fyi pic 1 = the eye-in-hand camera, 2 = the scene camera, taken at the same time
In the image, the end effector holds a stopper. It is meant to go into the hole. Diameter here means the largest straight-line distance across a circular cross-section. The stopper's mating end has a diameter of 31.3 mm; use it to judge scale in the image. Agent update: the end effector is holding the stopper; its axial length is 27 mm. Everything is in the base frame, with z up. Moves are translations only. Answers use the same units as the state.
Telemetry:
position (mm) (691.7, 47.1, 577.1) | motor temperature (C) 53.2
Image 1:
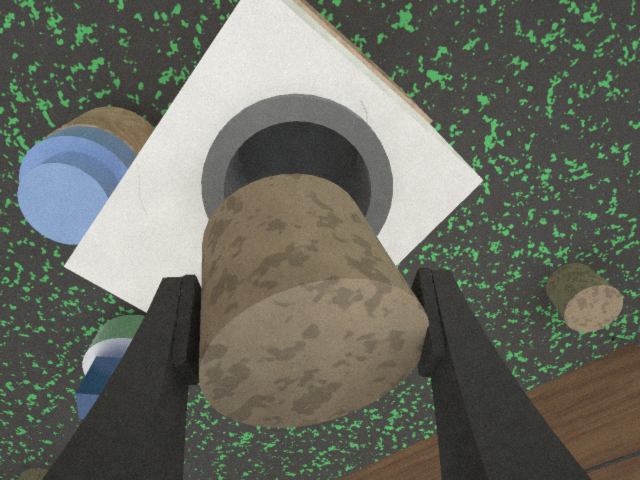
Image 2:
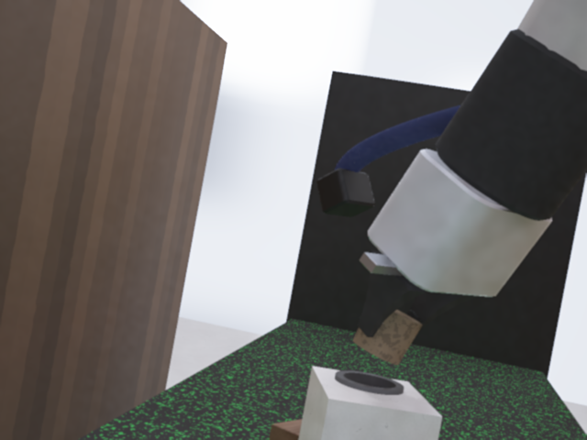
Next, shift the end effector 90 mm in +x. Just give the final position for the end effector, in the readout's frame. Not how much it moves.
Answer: (781.7, 47.1, 577.1)
